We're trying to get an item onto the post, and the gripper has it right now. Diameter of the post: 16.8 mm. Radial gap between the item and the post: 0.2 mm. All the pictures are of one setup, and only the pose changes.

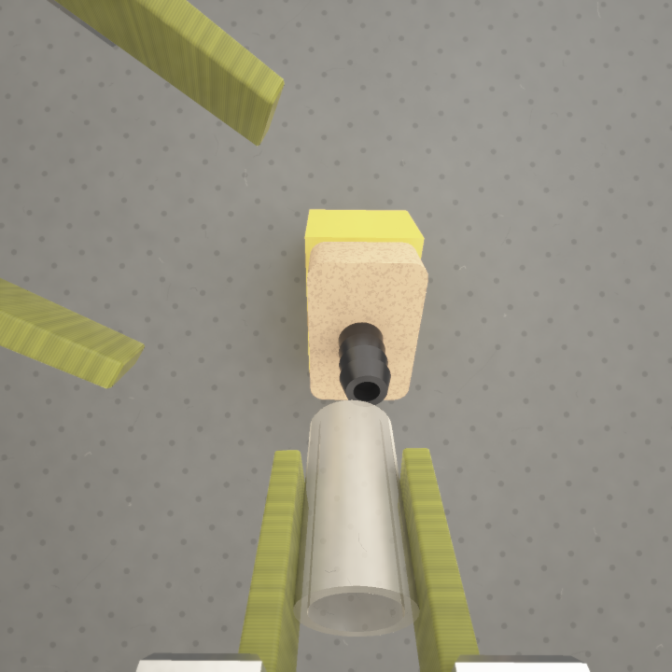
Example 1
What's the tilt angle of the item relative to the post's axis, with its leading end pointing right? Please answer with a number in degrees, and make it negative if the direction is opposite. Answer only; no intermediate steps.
1
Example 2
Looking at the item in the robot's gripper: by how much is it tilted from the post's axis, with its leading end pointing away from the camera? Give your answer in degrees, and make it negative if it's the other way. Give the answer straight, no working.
1
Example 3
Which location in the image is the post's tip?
(366, 391)
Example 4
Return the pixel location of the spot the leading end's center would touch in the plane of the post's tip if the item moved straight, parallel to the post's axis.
(348, 388)

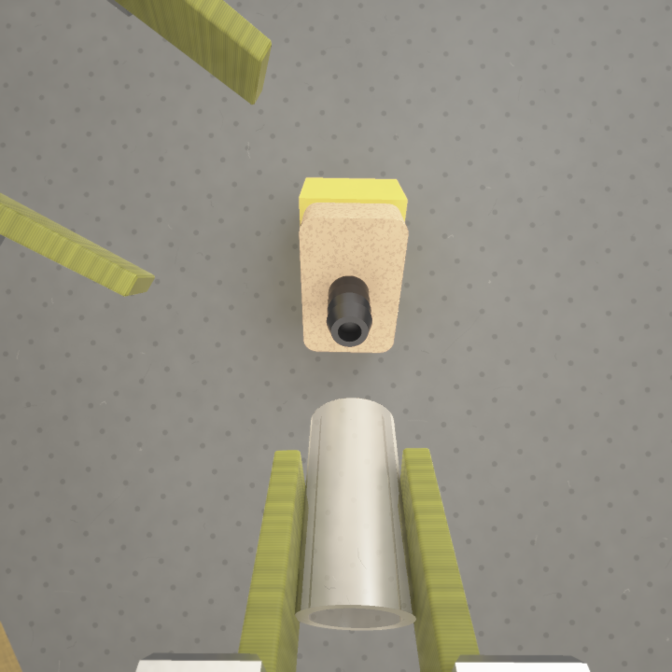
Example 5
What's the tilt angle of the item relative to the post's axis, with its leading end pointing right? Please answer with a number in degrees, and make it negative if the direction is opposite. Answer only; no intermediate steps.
1
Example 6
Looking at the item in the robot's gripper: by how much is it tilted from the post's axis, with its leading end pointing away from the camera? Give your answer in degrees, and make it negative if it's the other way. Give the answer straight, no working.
-7
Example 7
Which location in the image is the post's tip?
(349, 332)
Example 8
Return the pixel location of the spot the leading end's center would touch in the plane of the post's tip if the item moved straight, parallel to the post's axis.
(349, 339)
